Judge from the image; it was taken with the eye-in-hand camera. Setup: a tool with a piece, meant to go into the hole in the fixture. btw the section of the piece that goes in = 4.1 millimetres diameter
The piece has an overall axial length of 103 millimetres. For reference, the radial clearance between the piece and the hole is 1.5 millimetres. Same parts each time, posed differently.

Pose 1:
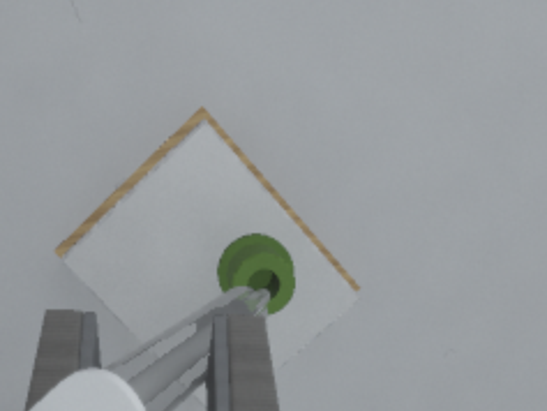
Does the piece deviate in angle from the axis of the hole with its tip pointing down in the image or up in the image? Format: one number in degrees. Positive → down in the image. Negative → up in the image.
1
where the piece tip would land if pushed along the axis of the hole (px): (255, 285)
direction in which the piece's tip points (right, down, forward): [0.34, -0.27, 0.90]
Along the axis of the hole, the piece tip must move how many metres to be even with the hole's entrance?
Can't tell exactly from nearly end-on: roughly 0.002 to 0.020 m. A look from the side would settle it.

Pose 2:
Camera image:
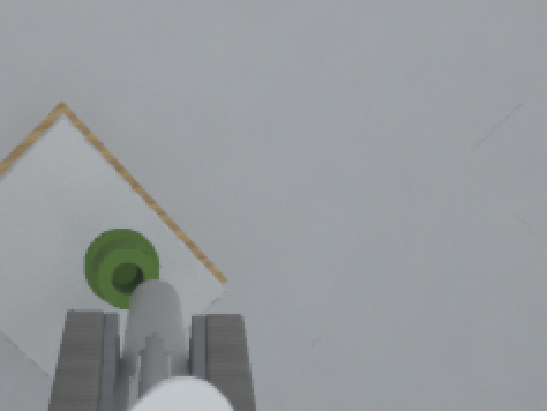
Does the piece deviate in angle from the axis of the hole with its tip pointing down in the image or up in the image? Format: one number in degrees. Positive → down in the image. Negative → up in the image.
0
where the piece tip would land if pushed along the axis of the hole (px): (149, 278)
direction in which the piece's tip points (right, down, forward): [-0.01, -0.31, 0.95]
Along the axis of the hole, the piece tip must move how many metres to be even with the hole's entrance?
Can't tell exactly from nearly end-on: roughly 0.000 to 0.018 m. A look from the side would settle it.

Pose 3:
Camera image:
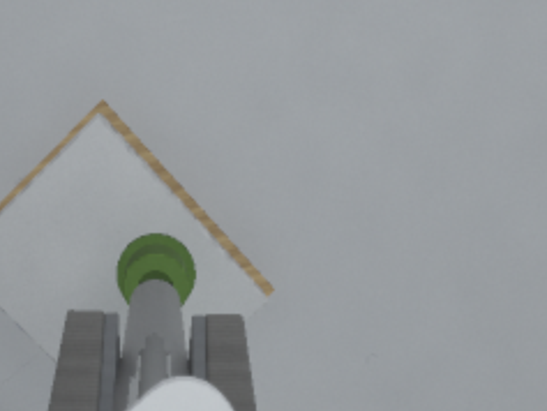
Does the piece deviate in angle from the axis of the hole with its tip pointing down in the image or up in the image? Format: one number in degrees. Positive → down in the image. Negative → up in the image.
0
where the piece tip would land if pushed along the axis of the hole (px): (155, 287)
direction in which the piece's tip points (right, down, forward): [-0.01, -0.31, 0.95]
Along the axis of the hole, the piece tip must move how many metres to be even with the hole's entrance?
Can't tell exactly from nearly end-on: roughly 0.000 to 0.008 m. A look from the side would settle it.

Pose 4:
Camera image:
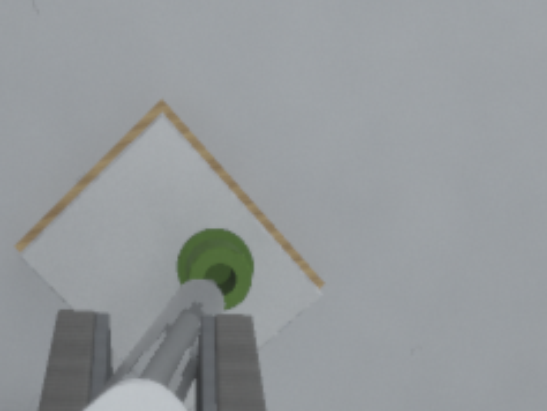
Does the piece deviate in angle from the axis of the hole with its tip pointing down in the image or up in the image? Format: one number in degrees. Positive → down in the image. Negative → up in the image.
0
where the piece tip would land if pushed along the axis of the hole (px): (207, 279)
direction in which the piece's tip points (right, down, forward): [0.17, -0.31, 0.94]
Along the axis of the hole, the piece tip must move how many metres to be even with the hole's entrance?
Can't tell exactly from nearly end-on: roughly 0.000 to 0.015 m. A look from the side would settle it.

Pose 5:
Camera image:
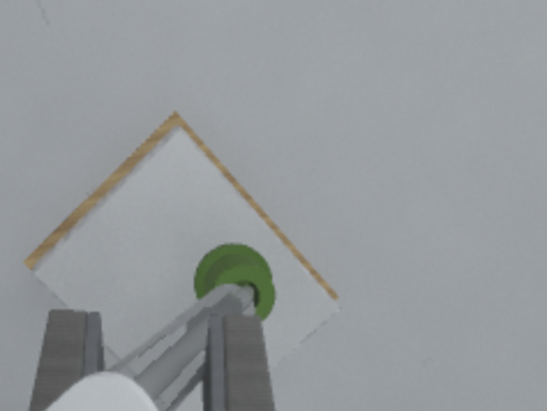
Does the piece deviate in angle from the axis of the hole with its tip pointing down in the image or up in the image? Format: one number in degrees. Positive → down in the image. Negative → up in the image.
1
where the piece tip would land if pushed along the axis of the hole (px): (242, 288)
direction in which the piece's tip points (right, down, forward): [0.29, -0.28, 0.91]
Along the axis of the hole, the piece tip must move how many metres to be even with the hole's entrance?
Can't tell exactly from nearly end-on: roughly 0.000 to 0.013 m. A look from the side would settle it.

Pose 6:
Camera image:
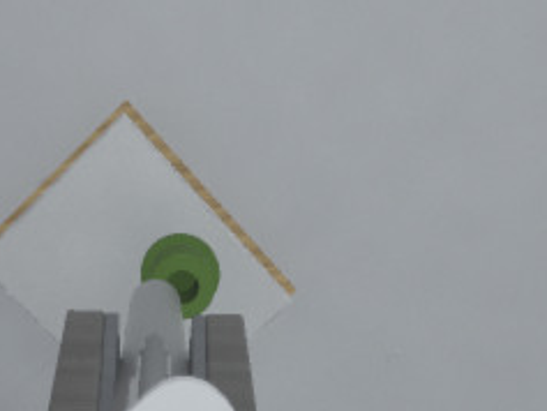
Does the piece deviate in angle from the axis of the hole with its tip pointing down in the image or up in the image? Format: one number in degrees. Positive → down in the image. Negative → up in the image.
0
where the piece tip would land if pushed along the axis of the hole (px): (155, 287)
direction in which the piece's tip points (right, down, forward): [-0.01, -0.31, 0.95]
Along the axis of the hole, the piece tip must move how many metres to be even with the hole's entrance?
Can't tell exactly from nearly end-on: roughly 0.000 to 0.008 m. A look from the side would settle it.

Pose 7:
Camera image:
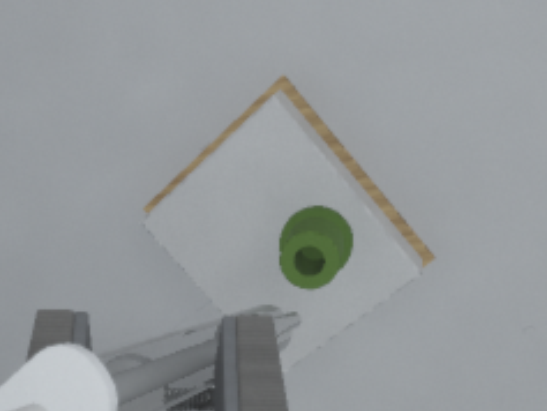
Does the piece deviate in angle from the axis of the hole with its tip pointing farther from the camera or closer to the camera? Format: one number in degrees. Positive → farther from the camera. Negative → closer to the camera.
9
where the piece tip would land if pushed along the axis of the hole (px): (308, 276)
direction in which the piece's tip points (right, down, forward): [0.44, -0.19, 0.88]
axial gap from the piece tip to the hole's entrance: 0.029 m

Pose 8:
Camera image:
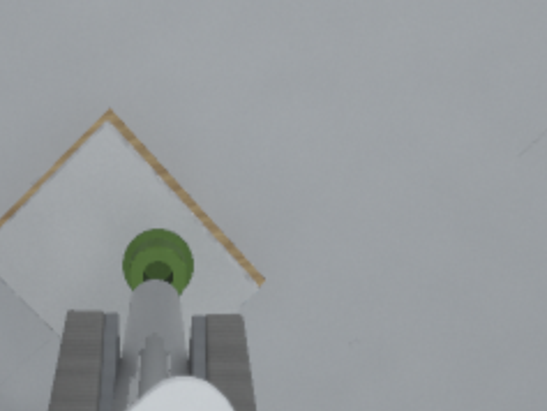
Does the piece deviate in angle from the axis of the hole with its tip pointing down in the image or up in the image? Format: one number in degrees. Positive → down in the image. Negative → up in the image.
0
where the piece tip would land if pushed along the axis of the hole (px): (156, 270)
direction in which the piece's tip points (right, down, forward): [-0.01, -0.31, 0.95]
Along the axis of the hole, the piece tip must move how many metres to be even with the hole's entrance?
Can't tell exactly from nearly end-on: roughly 0.010 to 0.029 m. A look from the side would settle it.
